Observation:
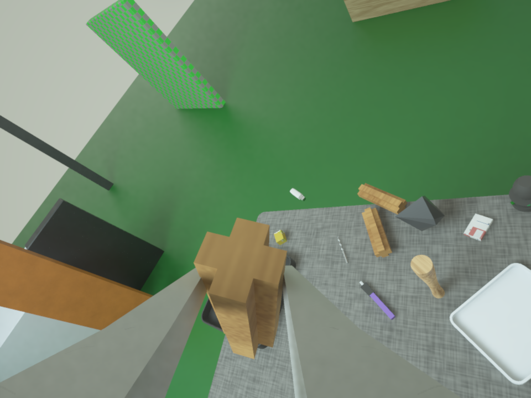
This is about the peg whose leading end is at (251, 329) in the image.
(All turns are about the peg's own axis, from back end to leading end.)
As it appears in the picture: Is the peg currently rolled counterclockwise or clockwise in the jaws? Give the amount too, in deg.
15° clockwise
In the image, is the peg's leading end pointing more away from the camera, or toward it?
Away
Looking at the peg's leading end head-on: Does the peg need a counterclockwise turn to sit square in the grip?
No
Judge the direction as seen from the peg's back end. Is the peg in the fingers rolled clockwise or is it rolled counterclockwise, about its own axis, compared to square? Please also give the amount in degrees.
15° clockwise
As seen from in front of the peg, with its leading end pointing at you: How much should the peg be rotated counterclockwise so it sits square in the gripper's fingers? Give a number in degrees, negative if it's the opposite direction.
-15
